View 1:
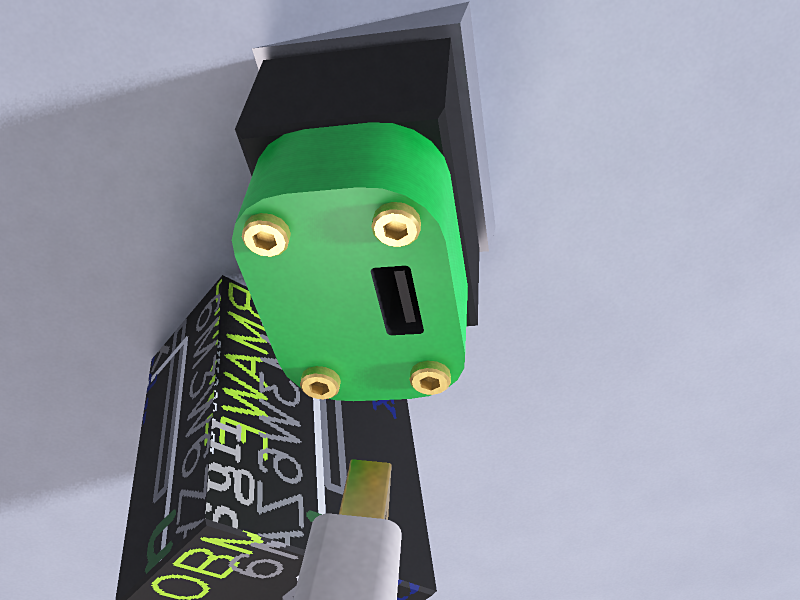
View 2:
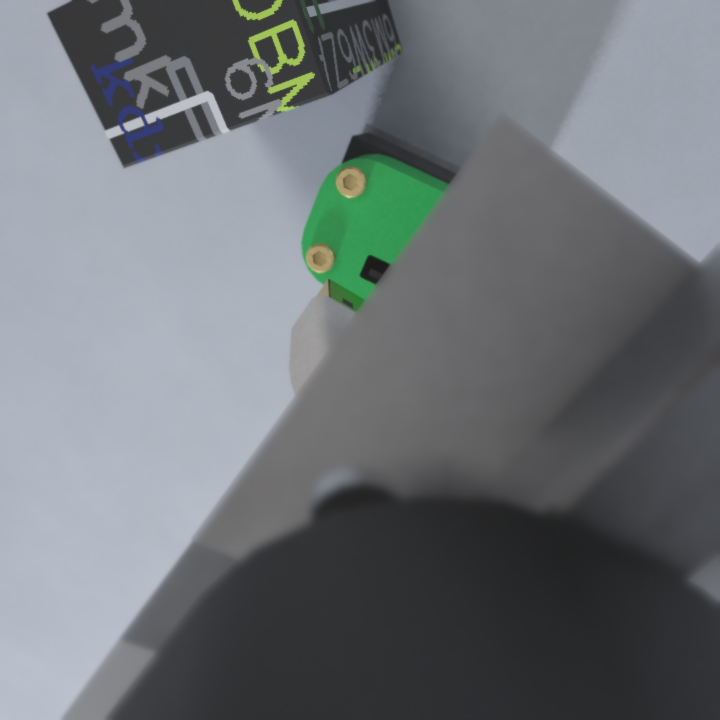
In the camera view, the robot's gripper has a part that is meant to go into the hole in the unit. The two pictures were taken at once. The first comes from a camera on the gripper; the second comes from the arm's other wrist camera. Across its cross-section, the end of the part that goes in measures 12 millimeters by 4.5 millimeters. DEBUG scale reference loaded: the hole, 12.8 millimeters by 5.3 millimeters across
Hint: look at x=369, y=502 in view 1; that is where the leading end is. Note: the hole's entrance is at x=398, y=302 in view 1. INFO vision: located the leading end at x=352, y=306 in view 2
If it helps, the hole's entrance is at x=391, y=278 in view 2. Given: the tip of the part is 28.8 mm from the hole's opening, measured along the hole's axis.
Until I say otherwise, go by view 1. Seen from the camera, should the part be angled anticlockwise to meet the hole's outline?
Yes
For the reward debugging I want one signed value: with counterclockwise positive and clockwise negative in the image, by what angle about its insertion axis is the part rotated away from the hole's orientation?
-11°
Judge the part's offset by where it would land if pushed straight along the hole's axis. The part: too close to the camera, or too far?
Too far
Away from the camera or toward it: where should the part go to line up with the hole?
Toward it
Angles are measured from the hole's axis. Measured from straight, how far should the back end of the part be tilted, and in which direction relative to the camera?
17°, away from the camera
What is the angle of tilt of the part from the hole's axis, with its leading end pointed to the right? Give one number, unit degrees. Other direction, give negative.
2
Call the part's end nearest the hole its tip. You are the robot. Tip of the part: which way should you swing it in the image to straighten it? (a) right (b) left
b
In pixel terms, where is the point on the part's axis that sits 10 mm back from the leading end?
x=357, y=569
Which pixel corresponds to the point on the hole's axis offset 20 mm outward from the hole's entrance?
x=383, y=422
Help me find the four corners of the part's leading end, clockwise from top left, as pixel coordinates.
x=350, y=457, x=391, y=461, x=386, y=545, x=347, y=541
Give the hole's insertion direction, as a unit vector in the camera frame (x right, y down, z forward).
[0.08, -0.70, 0.71]
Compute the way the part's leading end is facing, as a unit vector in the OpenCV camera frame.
[0.08, -0.45, 0.89]
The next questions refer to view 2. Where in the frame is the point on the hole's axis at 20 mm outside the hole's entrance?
x=374, y=305
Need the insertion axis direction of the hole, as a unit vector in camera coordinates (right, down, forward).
[0.19, -0.35, 0.92]
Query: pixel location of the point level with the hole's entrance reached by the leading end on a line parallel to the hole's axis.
x=381, y=267
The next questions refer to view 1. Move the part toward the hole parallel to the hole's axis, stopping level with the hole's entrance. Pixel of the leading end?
x=392, y=317
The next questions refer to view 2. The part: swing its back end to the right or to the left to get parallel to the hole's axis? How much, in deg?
left, 15 degrees
